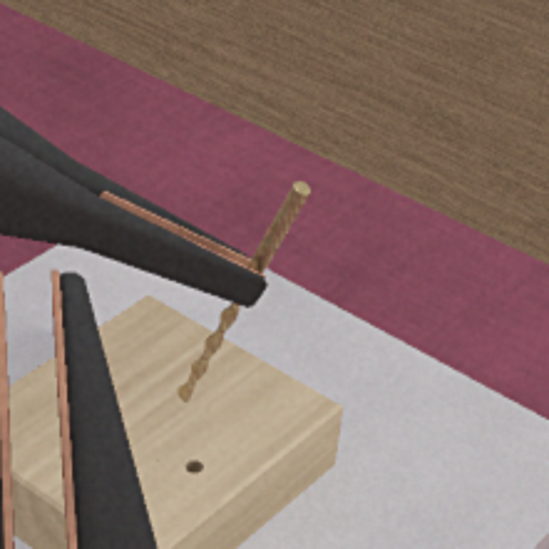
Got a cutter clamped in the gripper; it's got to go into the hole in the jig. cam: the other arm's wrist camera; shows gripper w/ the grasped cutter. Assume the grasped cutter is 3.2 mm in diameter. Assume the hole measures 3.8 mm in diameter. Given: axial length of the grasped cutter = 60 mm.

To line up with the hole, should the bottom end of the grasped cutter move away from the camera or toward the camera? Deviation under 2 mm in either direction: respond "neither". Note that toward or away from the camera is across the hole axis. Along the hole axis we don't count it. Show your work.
Leading end at (182, 396), hole at (194, 466)
Gap along the axis ≈ 20.7 mm
Pushed straight in, it lands at (178, 470)
Its miss has a component of 4.8 px toward the camera
Scale that way ≈ 3.36 px/mm
Offset = 4.8 / 3.36 = 1.4 mm
So: neither
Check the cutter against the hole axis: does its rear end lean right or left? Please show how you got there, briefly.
Leading end at (182, 396)
50 mm back along its center line: (280, 225)
If it were straight, that would be at (192, 186)
The difference has a component of 89.8 px right
At about 5.66 px/mm, that's 89.8 / 5.66 = 15.9 mm
Its rear end leans asin(15.9 / 50) = 19° that way, so its leading end points left
So: Right
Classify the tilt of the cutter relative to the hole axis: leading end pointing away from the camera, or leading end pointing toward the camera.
Away
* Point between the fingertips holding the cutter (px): (251, 282)
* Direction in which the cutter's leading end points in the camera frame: [-0.35, 0.62, 0.70]
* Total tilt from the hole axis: 20°
